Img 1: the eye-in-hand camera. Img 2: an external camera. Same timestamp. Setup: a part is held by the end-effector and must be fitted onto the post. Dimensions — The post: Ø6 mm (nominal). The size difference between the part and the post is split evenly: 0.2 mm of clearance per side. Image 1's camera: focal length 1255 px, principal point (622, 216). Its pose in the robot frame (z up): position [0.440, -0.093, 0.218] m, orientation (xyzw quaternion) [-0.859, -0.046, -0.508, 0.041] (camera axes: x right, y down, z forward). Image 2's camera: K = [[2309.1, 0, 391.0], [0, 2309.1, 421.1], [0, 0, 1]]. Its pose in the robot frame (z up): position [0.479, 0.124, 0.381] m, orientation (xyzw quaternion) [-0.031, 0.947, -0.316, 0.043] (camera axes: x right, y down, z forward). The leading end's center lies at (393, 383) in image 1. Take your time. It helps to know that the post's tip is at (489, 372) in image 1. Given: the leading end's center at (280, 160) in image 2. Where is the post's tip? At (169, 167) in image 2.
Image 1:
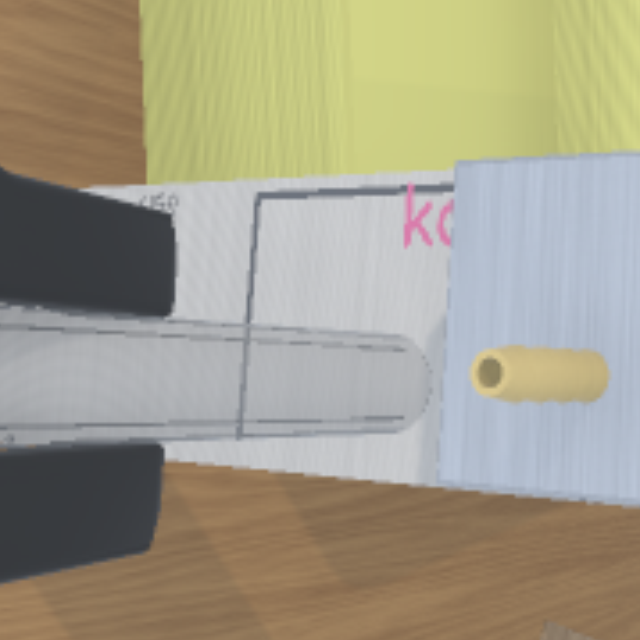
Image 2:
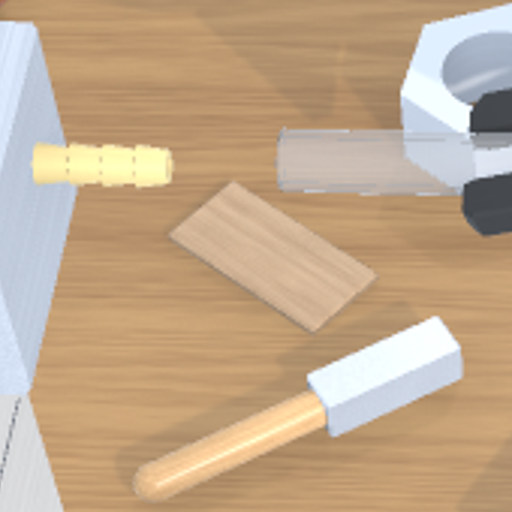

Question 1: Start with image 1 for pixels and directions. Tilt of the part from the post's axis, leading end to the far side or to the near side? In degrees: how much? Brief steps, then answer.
Leading end at (393, 383)
30 mm back along its center line: (107, 378)
If it were straight, that would be at (107, 378)
The difference has a component of 0.0 px to the near side
At about 10.18 px/mm, that's 0.0 / 10.18 = 0.0 mm
Its rear end leans asin(0.0 / 30) = 0° that way
Answer: 0 deg

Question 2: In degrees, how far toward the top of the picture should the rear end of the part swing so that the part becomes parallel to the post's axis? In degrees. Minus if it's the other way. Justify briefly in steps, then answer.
Leading end at (393, 383)
30 mm back along its center line: (107, 378)
If it were straight, that would be at (107, 378)
The difference has a component of 0.0 px toward the bottom of the picture
At about 15.02 px/mm, that's 0.0 / 15.02 = 0.0 mm
Its rear end leans asin(0.0 / 30) = 0° that way
Answer: 0
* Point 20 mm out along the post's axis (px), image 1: (355, 368)
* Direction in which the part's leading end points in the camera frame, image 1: [0.48, 0.13, 0.87]
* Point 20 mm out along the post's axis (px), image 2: (310, 170)
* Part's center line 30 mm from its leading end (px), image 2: (495, 165)
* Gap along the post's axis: 15.8 mm
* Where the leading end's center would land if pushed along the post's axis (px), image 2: (169, 157)
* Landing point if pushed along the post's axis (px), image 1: (495, 385)
